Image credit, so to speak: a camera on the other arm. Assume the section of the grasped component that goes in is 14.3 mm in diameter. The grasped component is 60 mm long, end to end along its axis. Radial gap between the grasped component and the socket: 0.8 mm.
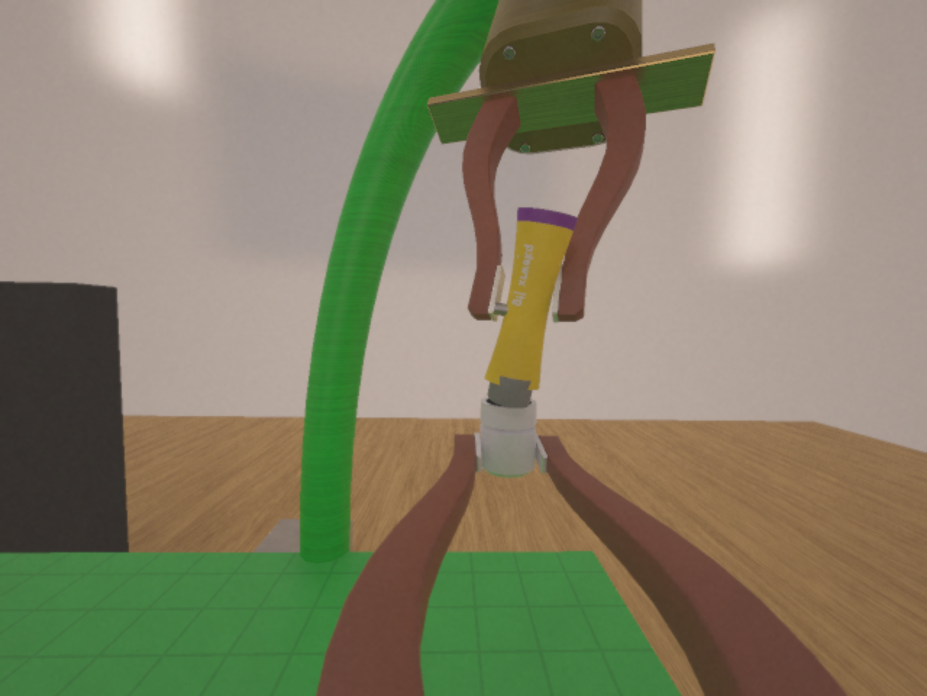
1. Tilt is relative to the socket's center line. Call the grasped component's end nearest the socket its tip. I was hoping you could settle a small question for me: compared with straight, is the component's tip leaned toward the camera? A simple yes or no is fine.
No
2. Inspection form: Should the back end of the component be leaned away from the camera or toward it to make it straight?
The back end should be leaned 5° away from the camera.
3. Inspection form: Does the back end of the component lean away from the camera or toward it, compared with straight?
The back end leans 5° toward the camera.
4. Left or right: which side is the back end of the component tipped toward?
Right
